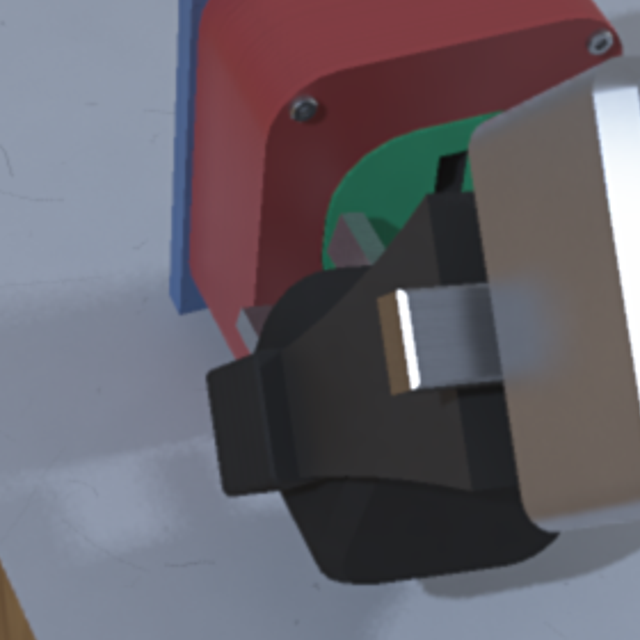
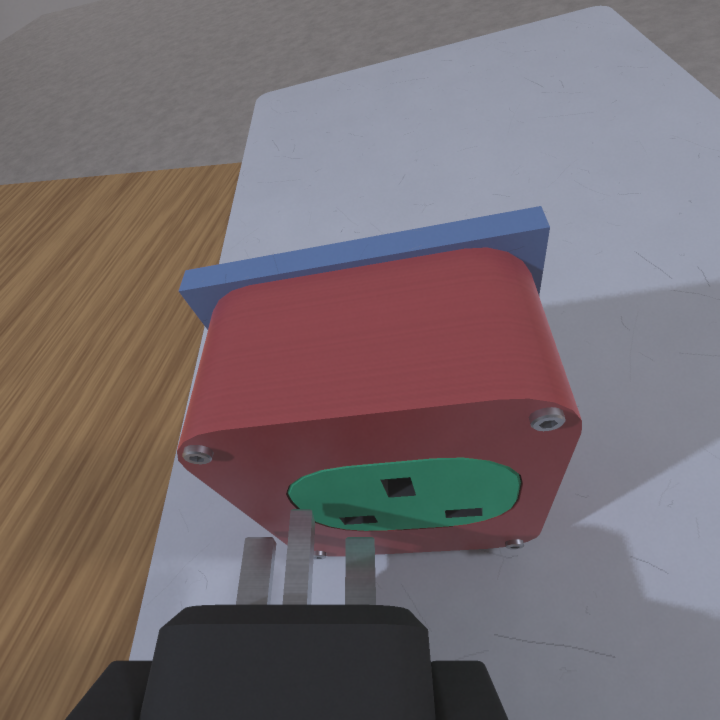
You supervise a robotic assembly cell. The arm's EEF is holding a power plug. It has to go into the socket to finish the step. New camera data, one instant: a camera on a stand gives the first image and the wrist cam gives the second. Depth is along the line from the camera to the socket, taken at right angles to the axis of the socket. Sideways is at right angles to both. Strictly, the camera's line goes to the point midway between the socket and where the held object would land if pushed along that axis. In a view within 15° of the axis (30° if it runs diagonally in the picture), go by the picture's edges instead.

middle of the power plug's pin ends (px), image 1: x=330, y=264
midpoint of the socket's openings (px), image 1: x=445, y=208
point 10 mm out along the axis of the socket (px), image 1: x=471, y=249
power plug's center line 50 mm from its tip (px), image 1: x=460, y=489
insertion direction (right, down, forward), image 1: [-0.36, -0.72, 0.59]
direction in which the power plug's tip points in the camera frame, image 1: [-0.36, -0.72, 0.59]
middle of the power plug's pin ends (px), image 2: x=306, y=526
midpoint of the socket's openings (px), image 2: x=404, y=501
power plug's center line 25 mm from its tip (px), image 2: x=297, y=675
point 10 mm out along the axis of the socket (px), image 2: x=408, y=557
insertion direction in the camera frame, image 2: [0.00, -0.80, 0.59]
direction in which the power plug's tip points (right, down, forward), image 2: [0.00, -0.80, 0.59]
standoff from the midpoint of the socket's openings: 2 mm
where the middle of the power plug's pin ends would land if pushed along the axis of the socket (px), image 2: x=307, y=515
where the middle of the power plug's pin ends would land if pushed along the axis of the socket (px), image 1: x=325, y=256
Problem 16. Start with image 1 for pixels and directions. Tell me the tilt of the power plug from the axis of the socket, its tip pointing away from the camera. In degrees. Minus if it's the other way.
0.0
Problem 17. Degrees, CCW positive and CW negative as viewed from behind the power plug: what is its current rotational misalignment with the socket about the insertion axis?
-12.6°
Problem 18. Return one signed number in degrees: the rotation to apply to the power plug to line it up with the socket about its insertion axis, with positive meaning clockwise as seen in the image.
-12.6
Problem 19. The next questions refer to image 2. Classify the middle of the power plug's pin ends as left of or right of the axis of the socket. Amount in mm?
left, 19 mm
